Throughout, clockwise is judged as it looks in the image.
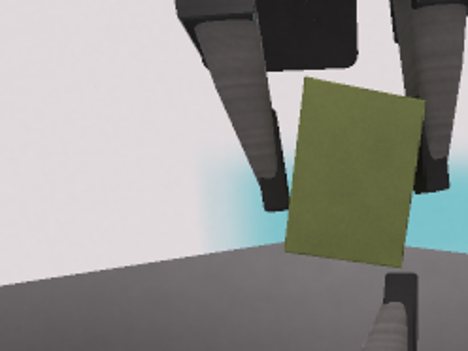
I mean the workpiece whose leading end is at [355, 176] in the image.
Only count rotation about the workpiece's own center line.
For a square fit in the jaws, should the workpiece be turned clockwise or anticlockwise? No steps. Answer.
Anticlockwise
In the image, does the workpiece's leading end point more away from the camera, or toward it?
Toward
